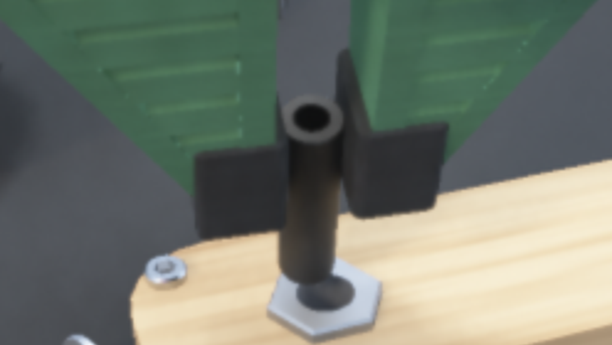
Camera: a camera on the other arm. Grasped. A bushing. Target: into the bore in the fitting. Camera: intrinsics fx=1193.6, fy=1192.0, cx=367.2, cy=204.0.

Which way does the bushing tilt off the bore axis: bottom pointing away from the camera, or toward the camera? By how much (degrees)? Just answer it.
17° away
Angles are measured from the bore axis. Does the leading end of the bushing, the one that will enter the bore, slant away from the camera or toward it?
away
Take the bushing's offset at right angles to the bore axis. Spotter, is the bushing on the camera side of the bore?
No
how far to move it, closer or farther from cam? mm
closer, 2.6 mm
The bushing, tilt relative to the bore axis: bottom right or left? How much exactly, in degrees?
2° left
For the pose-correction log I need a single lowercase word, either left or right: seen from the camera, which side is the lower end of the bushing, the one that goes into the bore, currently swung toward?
left
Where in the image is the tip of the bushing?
(306, 261)
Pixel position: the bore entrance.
(325, 292)
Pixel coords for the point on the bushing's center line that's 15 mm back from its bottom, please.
(309, 185)
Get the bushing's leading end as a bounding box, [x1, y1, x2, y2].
[278, 238, 335, 285]
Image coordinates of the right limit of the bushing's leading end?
(335, 261)
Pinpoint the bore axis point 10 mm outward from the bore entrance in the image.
(324, 226)
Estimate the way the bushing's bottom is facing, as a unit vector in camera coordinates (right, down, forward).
[-0.06, 0.60, 0.79]
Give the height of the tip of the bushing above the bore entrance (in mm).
2.8
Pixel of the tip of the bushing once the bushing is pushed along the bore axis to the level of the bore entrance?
(306, 279)
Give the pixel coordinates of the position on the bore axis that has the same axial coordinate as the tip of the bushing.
(325, 274)
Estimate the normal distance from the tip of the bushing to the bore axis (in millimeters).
3.5
